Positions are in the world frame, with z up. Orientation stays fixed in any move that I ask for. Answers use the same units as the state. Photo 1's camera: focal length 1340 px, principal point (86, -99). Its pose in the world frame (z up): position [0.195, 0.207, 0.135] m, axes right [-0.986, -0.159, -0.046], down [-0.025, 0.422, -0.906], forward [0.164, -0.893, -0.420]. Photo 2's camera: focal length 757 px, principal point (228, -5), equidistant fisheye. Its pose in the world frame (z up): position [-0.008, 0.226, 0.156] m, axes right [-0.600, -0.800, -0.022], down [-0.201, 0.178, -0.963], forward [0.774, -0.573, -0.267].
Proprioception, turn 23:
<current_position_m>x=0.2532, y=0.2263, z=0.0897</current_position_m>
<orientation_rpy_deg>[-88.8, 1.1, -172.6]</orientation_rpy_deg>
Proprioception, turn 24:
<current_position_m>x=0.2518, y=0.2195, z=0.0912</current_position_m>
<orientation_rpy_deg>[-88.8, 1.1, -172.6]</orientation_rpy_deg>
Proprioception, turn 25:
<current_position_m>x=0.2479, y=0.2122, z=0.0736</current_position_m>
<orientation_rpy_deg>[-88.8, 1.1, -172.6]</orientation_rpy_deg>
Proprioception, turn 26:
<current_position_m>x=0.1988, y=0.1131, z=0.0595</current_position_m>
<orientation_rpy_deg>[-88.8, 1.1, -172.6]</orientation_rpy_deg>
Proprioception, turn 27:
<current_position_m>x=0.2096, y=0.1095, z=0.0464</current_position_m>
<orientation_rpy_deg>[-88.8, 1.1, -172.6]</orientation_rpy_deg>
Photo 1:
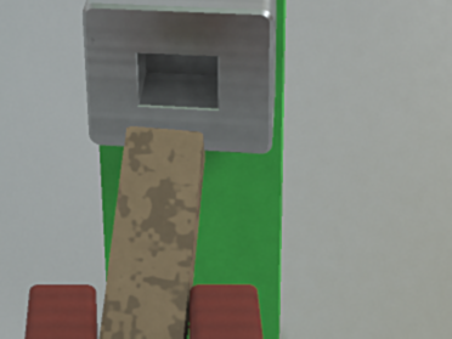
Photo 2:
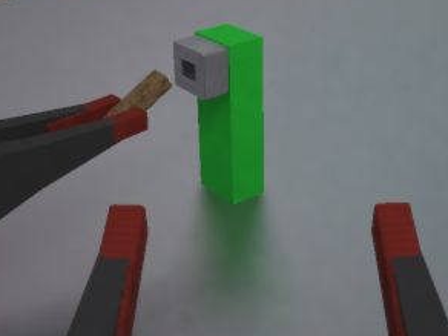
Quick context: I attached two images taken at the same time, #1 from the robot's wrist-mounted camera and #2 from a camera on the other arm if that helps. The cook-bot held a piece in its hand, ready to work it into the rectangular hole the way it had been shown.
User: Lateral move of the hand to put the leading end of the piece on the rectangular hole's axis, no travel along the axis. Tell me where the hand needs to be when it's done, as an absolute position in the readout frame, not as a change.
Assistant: x=0.2095, y=0.1095, z=0.0465

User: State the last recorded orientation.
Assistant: [-88.8, 1.1, -172.6]
